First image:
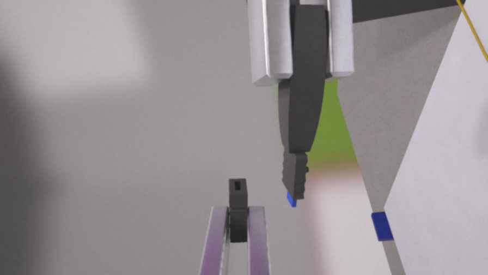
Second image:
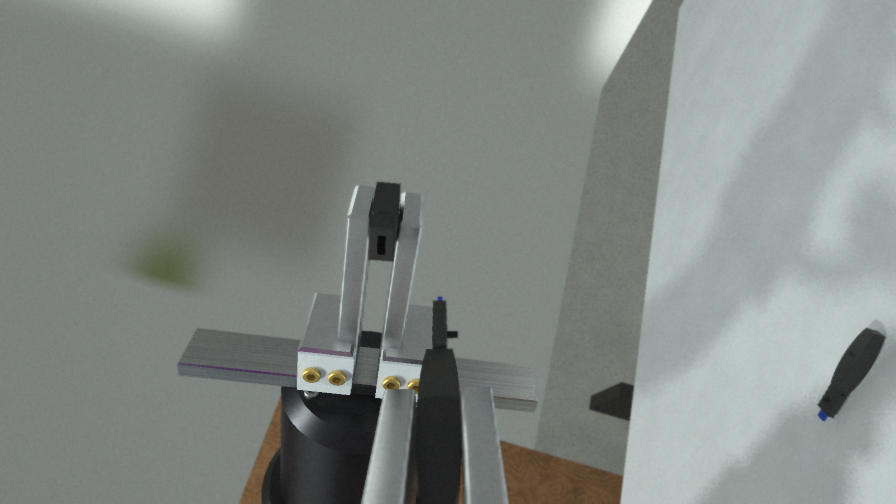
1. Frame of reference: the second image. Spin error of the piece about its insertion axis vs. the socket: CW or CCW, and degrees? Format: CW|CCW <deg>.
CCW 7

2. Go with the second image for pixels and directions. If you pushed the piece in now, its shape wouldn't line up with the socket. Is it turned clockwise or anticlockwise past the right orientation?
It's turned anticlockwise past it.

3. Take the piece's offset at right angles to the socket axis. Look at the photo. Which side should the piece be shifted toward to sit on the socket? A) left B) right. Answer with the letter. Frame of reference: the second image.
A

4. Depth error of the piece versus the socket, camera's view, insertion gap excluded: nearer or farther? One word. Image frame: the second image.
farther

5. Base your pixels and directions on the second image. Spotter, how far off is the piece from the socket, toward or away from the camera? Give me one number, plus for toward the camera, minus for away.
-16.3 mm

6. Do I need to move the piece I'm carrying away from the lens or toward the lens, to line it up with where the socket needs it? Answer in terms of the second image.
I need to move it toward the lens.
